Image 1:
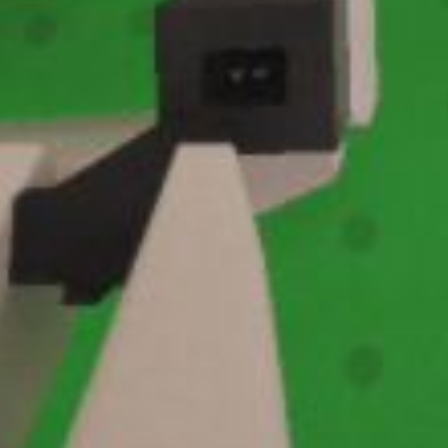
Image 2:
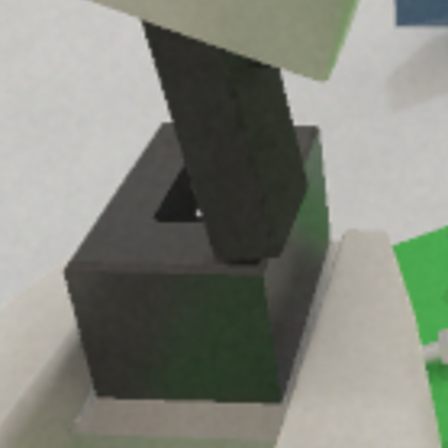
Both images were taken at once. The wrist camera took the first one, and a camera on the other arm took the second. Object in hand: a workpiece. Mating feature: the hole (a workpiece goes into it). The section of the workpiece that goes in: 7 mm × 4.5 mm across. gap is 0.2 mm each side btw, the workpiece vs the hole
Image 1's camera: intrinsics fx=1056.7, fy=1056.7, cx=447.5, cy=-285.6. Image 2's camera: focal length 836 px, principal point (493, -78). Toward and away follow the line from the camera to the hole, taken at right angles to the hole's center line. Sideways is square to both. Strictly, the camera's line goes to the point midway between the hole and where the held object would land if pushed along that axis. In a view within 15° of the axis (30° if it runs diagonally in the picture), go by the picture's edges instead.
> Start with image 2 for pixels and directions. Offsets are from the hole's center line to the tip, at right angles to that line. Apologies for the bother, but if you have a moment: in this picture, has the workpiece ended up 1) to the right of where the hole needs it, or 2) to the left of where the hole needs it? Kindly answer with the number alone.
1

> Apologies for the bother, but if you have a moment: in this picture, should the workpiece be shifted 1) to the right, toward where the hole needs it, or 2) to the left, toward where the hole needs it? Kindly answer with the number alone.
2

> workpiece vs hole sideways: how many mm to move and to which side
3.5 mm, left

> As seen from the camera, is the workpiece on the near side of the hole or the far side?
near

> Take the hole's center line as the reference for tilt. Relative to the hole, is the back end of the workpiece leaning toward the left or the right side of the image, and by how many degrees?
Toward the left side, 6 degrees

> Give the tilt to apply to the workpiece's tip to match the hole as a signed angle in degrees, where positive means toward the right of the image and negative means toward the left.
-6°

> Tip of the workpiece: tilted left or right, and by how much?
Right by 6°
